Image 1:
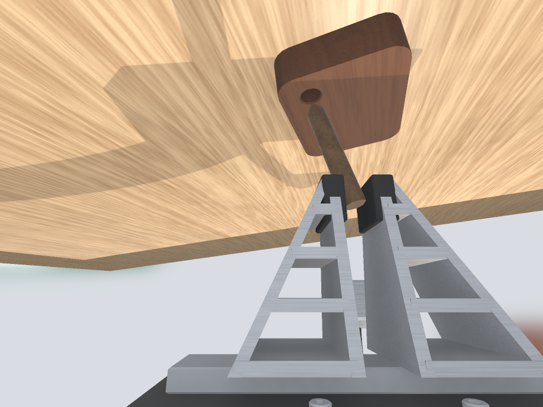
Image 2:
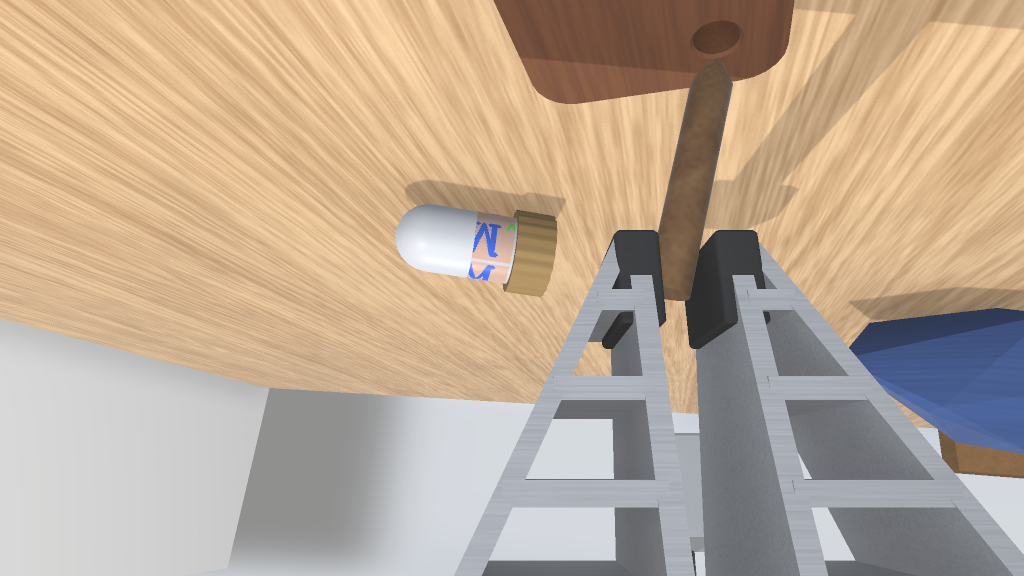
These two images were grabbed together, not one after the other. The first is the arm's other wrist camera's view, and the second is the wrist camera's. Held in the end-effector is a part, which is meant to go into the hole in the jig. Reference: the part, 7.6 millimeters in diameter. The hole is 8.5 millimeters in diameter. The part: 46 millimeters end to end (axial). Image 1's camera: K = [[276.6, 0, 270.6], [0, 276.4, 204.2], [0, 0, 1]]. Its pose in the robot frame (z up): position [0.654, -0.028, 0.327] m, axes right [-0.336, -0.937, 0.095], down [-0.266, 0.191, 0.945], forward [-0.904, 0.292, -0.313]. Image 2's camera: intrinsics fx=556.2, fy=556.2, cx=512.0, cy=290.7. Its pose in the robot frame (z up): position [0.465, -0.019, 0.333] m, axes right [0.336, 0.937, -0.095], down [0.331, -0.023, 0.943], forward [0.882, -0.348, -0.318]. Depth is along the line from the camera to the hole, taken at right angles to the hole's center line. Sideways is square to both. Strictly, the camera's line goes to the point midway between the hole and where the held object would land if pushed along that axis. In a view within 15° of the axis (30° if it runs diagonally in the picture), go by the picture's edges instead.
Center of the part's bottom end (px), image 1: [312, 105]
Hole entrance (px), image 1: [310, 96]
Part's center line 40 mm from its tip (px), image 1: [348, 189]
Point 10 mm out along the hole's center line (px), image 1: [314, 117]
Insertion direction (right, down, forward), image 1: [-0.09, -0.94, 0.31]
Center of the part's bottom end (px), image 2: [715, 63]
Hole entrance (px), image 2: [716, 40]
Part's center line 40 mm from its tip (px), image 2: [674, 260]
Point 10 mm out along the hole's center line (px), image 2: [717, 83]
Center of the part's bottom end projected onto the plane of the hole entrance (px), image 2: [715, 42]
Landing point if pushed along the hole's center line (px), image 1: [311, 95]
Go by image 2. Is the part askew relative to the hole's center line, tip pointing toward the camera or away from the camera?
Toward
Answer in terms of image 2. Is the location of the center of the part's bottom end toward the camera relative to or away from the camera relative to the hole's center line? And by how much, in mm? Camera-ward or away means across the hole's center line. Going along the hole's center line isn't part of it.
Away, 0.6 mm
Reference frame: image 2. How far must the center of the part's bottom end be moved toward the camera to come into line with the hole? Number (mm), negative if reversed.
0.6
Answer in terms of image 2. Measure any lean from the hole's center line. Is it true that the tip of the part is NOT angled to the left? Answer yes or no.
yes
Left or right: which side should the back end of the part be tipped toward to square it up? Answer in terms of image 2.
Right
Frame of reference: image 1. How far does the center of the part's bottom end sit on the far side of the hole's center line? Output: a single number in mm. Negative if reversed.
-0.6
